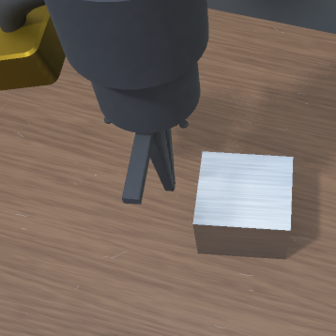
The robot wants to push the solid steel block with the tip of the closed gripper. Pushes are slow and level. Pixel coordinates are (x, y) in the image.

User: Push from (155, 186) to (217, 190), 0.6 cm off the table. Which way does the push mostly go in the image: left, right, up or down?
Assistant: right

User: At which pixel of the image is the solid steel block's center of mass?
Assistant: (244, 206)

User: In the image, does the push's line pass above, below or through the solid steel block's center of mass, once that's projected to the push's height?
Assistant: Above it

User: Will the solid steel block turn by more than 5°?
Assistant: Yes
